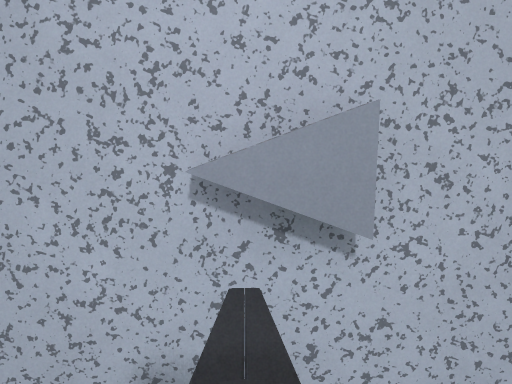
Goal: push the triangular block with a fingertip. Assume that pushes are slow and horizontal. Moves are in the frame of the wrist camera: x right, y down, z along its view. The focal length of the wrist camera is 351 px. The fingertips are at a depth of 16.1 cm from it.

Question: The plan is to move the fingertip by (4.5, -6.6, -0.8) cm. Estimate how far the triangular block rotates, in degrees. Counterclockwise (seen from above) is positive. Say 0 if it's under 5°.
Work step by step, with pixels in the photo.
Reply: The push goes from (244, 291) to (346, 145).
In the photo, it goes mostly up.
The center of mass is at (308, 169).
The push's line passes right of the center of mass.
Pushing up, right of the center of mass, turns it counterclockwise.
Answer: 35
